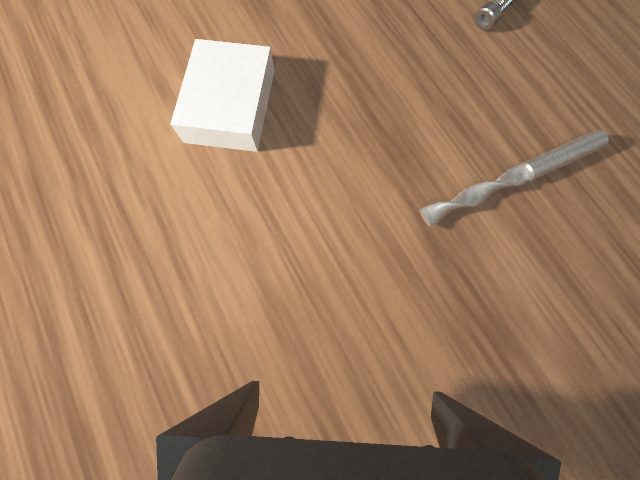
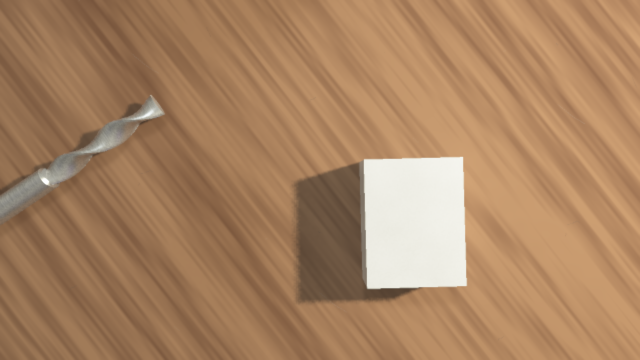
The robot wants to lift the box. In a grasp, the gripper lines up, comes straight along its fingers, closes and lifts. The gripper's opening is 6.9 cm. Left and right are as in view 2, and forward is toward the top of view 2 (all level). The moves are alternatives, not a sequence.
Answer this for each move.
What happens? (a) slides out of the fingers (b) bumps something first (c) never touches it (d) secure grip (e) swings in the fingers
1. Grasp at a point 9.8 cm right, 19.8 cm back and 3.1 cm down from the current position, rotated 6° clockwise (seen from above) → d
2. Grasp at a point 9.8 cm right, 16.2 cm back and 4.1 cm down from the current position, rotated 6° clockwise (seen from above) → d
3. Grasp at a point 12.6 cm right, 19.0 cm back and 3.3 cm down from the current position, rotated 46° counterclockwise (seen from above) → a
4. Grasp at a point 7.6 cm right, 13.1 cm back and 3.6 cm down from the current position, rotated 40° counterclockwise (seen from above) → a
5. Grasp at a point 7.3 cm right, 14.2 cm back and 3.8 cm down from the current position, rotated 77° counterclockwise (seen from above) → b
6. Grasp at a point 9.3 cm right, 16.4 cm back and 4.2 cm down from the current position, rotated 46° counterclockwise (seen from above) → b
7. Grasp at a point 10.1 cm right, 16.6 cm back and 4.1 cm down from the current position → d
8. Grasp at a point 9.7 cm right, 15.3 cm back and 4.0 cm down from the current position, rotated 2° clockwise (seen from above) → d
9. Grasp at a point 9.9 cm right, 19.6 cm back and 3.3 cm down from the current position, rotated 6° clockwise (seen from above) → d
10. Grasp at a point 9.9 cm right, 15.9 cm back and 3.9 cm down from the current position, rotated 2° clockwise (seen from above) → d
